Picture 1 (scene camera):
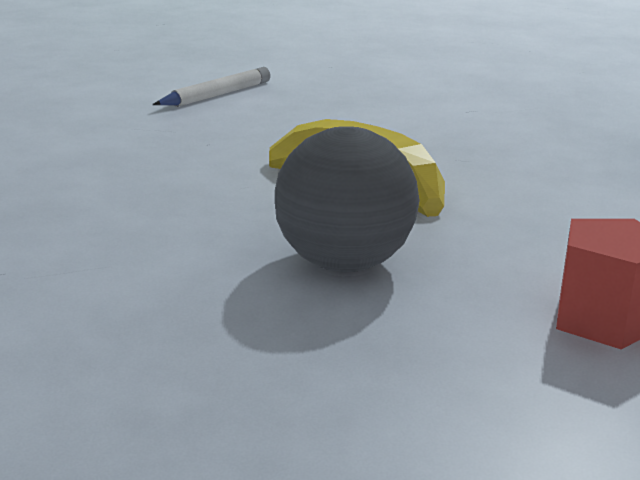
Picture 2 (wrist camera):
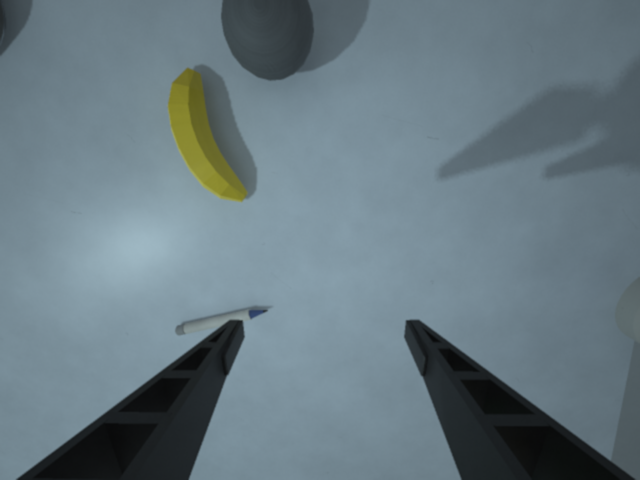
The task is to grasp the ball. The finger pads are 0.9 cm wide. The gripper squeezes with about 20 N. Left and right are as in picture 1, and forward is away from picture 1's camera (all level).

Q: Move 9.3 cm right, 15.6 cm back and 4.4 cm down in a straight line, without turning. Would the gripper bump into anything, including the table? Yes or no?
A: No
